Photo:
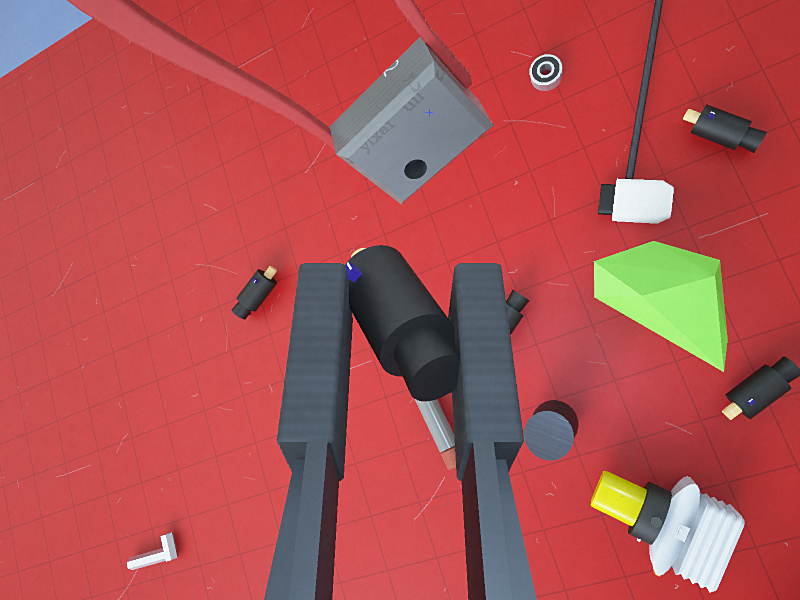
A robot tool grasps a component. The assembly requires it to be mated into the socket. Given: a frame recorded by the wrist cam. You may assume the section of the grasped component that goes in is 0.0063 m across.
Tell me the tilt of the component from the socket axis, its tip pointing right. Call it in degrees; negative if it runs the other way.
-13
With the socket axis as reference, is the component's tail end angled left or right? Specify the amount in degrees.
right, 13°
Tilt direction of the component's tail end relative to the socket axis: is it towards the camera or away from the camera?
towards
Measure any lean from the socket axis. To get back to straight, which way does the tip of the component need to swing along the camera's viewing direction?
Toward the camera
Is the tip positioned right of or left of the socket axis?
left
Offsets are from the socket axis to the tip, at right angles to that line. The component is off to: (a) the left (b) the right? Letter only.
a
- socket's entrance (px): [415, 169]
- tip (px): [361, 258]
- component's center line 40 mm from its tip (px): [433, 371]
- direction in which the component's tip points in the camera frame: [-0.40, -0.60, 0.69]
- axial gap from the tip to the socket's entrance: 2.9 cm
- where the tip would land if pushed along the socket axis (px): [344, 185]
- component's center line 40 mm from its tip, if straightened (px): [394, 397]
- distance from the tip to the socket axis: 2.0 cm
